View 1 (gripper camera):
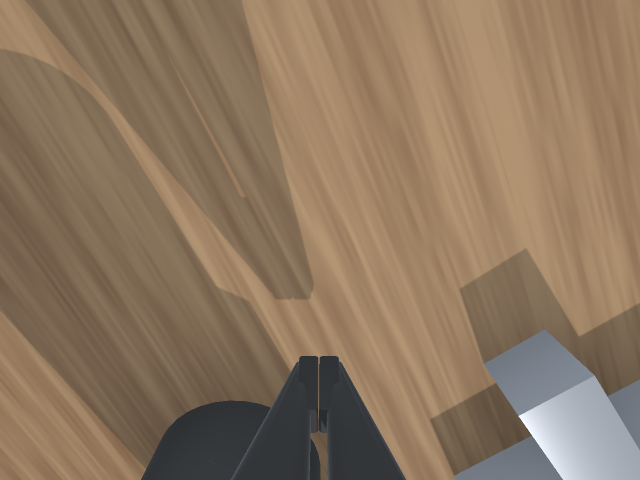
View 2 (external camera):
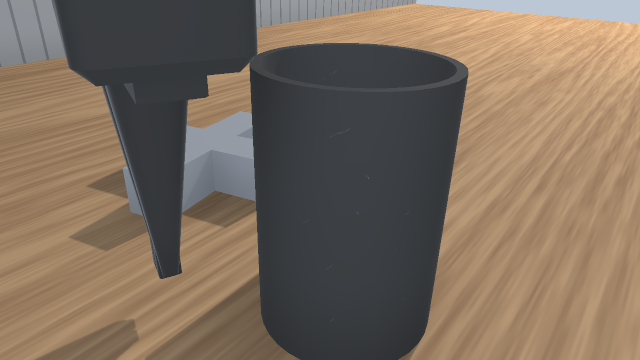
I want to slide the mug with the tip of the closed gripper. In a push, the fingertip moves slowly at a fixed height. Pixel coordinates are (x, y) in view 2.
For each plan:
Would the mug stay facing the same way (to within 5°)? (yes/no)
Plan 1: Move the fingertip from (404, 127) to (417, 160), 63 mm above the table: no
